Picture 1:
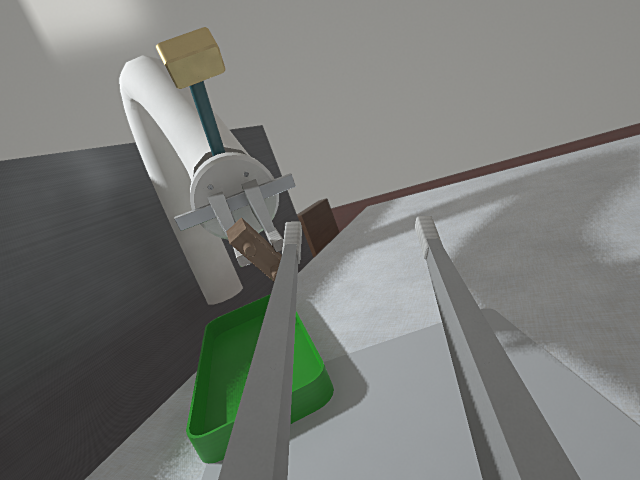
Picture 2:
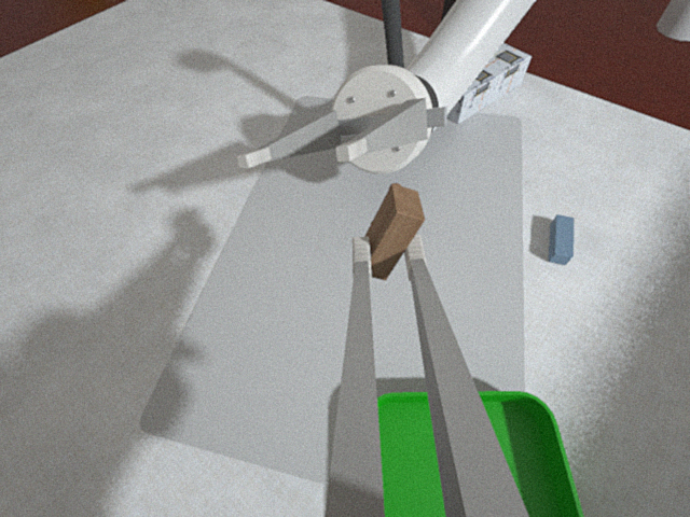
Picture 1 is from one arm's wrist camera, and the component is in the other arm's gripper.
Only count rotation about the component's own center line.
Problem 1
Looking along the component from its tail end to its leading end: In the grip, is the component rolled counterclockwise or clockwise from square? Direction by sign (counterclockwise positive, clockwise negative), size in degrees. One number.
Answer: -23
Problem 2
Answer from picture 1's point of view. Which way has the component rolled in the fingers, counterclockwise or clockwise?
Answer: counterclockwise
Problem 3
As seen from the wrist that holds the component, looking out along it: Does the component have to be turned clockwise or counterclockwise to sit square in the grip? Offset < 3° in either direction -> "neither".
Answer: counterclockwise
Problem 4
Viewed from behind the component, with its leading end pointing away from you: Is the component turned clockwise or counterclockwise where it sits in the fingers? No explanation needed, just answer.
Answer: clockwise
